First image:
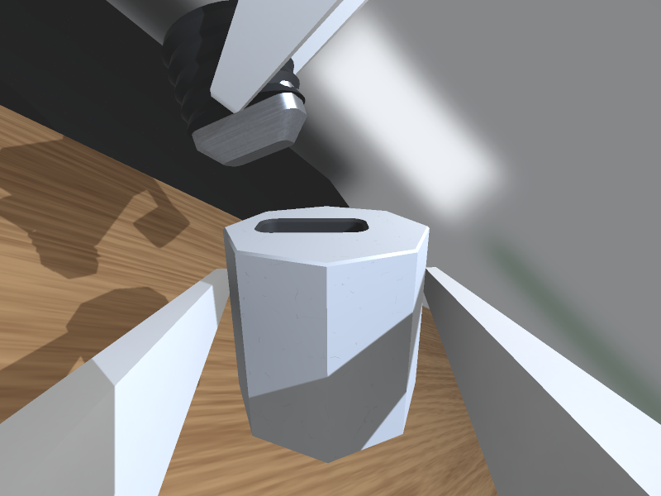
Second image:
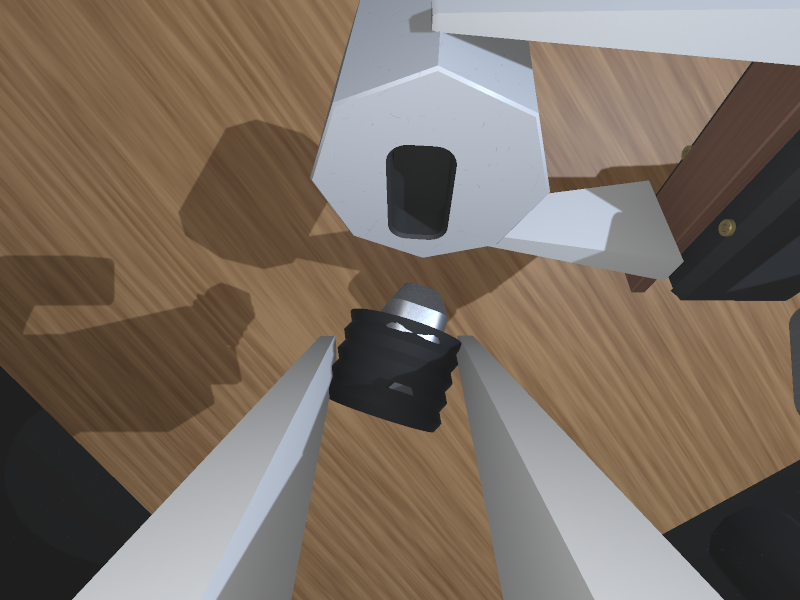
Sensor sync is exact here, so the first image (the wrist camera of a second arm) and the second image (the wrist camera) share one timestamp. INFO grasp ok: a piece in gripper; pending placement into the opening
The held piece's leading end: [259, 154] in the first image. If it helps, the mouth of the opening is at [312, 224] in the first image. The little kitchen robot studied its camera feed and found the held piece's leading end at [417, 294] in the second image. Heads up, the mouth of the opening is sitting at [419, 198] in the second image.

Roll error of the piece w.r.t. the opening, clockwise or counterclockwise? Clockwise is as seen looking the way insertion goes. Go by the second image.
Clockwise
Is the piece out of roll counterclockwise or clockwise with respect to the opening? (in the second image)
Clockwise
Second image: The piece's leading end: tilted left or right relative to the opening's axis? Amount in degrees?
13 degrees right
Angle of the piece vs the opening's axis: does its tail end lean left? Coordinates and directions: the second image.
Yes
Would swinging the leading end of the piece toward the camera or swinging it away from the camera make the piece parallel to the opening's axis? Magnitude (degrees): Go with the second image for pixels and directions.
18 degrees away
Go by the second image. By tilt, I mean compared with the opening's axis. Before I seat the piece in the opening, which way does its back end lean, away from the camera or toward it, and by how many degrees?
Away from the camera, by 18 degrees.
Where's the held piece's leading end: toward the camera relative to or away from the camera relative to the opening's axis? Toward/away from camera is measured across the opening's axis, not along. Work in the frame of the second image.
Away
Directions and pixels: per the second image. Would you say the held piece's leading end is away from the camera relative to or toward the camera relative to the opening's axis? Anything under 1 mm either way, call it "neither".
Away
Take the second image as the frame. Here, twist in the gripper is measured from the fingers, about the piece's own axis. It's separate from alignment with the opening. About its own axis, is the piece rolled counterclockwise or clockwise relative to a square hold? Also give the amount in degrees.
9 degrees clockwise
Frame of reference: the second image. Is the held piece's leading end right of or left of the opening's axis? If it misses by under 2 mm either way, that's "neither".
neither
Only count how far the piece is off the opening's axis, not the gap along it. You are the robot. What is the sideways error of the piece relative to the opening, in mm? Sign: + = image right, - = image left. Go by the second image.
+1.4 mm
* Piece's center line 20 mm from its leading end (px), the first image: [236, 84]
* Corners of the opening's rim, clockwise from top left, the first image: [264, 219], [362, 218], [367, 231], [255, 232]
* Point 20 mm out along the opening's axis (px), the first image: [311, 157]
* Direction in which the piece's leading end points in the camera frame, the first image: [0.30, 0.95, 0.08]
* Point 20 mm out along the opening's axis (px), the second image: [414, 258]
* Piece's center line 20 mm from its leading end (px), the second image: [394, 365]
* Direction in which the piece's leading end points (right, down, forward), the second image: [0.30, -0.93, 0.21]
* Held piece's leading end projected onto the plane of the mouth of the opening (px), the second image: [421, 234]
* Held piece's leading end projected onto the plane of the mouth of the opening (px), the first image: [263, 226]
